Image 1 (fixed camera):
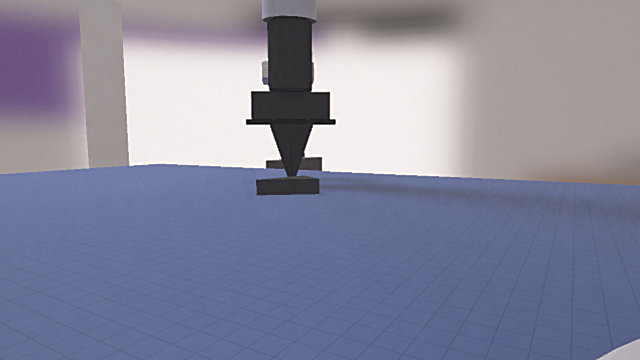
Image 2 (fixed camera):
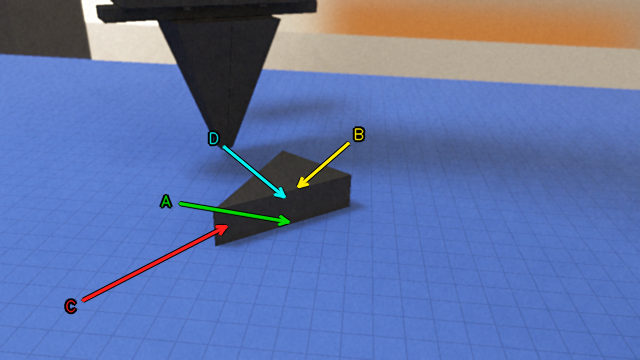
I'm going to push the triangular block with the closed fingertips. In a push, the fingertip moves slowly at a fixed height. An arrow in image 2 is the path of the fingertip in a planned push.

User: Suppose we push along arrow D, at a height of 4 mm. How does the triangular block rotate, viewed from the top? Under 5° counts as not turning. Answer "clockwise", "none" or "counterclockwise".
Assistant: clockwise
